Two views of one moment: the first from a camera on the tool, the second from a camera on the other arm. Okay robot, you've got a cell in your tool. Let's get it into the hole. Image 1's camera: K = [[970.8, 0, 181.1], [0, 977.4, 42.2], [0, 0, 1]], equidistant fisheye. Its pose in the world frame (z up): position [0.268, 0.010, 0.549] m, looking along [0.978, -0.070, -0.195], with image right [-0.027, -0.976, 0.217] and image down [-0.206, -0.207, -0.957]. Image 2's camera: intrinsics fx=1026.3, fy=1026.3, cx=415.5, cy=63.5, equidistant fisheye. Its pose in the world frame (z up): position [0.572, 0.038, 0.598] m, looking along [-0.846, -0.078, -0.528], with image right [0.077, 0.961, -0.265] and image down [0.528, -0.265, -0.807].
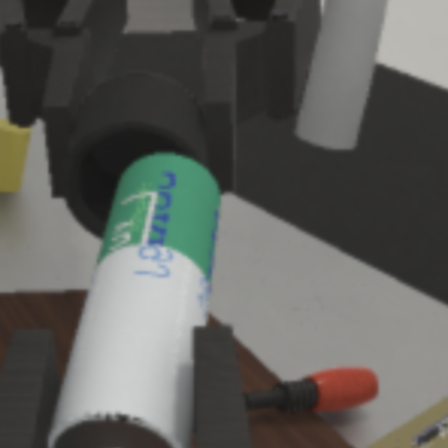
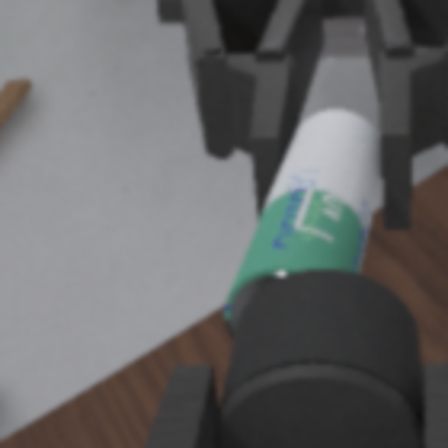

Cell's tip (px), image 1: (168, 197)
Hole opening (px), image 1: (134, 187)
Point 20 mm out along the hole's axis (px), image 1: (128, 241)
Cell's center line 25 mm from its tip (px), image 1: (153, 274)
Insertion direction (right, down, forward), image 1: [0.01, -0.38, 0.92]
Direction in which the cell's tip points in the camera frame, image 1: [0.10, -0.42, 0.90]
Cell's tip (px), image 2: (284, 322)
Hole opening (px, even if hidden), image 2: (327, 345)
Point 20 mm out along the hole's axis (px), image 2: (332, 278)
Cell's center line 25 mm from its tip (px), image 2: (307, 249)
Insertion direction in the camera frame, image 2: [0.03, 0.37, -0.93]
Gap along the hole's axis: 5.5 mm
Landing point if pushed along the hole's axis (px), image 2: (281, 342)
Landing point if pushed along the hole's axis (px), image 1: (169, 183)
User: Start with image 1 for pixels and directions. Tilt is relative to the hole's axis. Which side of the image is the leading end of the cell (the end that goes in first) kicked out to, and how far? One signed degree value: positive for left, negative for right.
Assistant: -5°
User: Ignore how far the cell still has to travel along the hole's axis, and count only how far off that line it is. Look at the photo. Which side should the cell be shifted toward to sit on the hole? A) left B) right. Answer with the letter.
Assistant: A
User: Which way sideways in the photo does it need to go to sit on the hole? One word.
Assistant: left
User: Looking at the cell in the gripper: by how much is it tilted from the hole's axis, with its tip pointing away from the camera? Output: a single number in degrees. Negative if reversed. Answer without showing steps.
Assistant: -3
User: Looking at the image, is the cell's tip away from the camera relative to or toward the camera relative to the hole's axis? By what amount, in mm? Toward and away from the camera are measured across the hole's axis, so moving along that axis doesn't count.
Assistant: Toward, 1.7 mm
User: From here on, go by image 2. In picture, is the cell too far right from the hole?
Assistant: No
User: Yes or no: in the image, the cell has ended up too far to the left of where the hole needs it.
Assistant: Yes
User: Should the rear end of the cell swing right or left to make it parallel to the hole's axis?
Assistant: Left
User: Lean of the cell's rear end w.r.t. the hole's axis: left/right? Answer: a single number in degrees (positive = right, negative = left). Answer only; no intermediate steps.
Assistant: 5
